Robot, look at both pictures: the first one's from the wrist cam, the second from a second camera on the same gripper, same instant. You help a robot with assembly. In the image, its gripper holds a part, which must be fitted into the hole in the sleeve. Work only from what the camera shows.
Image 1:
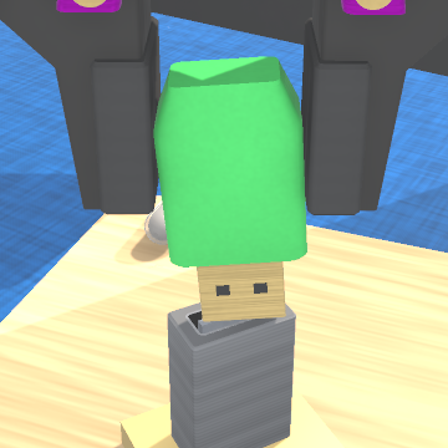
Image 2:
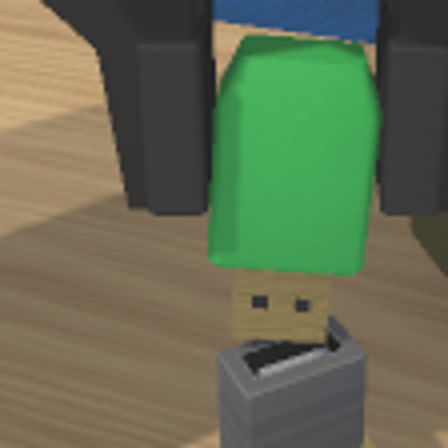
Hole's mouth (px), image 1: (231, 312)
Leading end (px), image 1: (244, 310)
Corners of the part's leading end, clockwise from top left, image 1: (203, 302), (284, 297), (286, 318), (202, 323)
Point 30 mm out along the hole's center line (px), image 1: (232, 131)
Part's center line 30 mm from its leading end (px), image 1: (229, 129)
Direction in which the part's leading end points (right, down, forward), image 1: [0.06, 0.87, 0.48]
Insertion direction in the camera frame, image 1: [-0.02, 0.89, 0.45]
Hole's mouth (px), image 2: (292, 351)
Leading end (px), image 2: (278, 330)
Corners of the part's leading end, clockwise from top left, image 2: (231, 317), (324, 323), (325, 344), (229, 338)
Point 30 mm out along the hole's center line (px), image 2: (293, 142)
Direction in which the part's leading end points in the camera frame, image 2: [-0.09, 0.91, 0.41]
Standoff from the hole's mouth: 2 mm
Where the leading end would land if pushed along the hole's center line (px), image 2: (278, 342)
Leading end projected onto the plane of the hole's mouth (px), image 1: (244, 320)

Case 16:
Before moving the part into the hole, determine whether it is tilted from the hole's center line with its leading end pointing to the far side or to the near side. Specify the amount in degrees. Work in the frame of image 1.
Far side, 2.3°

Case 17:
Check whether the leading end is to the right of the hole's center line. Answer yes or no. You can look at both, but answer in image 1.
Yes

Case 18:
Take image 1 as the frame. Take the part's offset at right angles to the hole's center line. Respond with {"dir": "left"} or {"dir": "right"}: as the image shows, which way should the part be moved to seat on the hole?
{"dir": "left"}

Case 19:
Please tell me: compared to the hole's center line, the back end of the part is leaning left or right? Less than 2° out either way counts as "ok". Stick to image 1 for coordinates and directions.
Left

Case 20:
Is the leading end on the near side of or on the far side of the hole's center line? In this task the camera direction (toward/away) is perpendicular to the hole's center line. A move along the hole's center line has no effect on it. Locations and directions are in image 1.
Near side

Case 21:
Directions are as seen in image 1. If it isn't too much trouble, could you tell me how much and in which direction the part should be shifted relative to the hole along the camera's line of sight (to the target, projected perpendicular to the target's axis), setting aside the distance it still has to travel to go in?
2 mm away from the camera

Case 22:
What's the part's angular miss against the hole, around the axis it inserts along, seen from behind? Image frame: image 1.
27.5 degrees clockwise

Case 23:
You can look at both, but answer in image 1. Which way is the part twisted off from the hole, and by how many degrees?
Clockwise, 27.5°

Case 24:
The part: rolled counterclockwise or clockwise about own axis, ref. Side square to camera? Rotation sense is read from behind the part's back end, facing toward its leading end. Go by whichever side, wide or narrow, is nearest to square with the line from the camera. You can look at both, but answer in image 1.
Clockwise

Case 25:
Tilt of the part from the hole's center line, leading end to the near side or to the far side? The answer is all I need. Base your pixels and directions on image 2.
Near side

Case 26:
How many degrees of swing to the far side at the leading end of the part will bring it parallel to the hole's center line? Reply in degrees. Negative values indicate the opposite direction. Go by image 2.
2.2

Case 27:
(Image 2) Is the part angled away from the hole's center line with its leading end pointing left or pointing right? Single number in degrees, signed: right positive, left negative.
-4.4

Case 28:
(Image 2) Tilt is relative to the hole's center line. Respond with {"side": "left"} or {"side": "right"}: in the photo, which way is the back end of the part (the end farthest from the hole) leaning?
{"side": "right"}
